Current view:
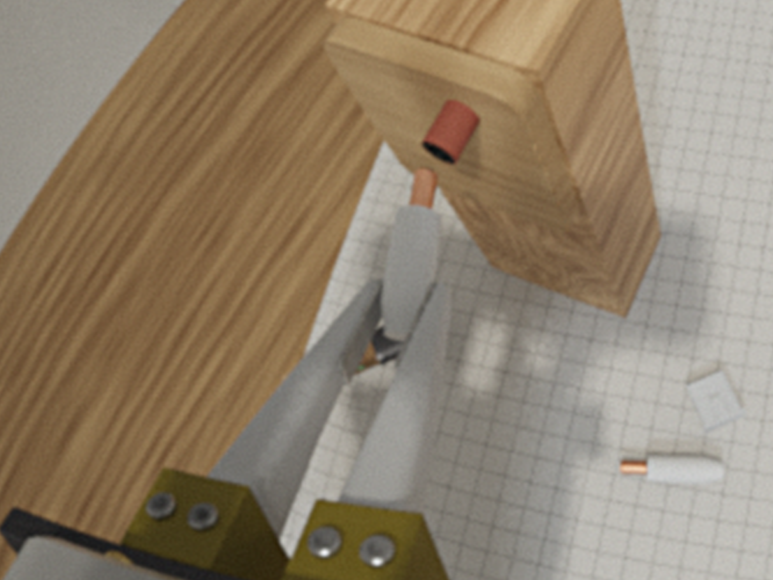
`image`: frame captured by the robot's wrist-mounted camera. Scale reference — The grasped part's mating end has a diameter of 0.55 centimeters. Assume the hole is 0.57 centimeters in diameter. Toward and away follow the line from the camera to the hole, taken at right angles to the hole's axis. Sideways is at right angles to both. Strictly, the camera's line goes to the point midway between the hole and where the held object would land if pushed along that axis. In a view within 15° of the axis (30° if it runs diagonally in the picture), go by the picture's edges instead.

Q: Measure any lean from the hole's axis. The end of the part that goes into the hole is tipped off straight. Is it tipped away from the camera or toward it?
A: away
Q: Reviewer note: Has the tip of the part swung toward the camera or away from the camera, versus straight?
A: The tip has swung 11° away from the camera.
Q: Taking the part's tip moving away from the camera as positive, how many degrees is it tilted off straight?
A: 11°
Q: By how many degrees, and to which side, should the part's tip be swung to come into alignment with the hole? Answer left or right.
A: 18 degrees, right
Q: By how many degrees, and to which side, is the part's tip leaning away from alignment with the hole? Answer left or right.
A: 18 degrees, left
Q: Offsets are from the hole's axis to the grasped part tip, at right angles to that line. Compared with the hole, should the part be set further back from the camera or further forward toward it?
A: Further back
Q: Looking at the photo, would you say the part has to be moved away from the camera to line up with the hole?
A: Yes
